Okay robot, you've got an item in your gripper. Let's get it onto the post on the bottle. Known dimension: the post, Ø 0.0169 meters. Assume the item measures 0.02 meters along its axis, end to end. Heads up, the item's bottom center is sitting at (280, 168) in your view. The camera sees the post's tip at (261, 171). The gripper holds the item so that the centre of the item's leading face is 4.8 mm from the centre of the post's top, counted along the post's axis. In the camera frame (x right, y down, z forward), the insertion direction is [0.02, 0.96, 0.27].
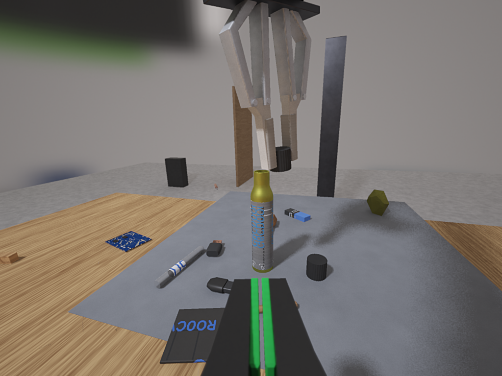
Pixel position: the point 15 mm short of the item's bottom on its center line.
(279, 154)
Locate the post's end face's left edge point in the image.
(253, 171)
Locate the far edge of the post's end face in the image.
(261, 169)
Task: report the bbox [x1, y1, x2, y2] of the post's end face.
[253, 169, 269, 172]
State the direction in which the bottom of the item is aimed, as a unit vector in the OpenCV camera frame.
[0.12, 0.93, 0.35]
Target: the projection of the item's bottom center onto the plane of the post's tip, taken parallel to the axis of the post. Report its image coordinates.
(280, 173)
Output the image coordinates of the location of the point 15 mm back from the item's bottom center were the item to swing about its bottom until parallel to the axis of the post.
(280, 153)
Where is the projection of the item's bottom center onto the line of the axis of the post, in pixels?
(261, 166)
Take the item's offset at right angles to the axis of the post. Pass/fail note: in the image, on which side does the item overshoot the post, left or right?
Right
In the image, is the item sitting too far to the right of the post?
Yes
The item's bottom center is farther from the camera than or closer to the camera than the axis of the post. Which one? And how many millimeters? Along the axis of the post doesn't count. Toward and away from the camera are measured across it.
Unclear from this view: somewhere between 24.0 mm closer and 2.0 mm closer. A closer look or another angle would help.
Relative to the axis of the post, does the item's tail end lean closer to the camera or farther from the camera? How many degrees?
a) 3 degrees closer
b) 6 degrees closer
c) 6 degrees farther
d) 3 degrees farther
b
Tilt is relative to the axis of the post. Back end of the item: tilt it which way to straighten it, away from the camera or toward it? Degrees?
Away from the camera, 6°
